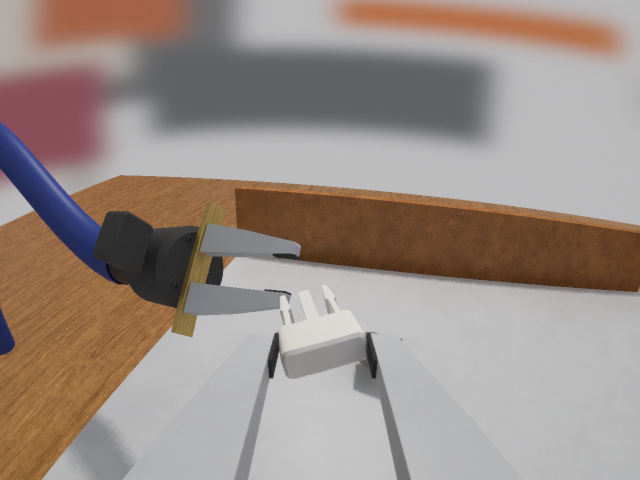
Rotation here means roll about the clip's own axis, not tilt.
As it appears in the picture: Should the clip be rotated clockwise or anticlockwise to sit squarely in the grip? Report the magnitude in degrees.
clockwise, 12°
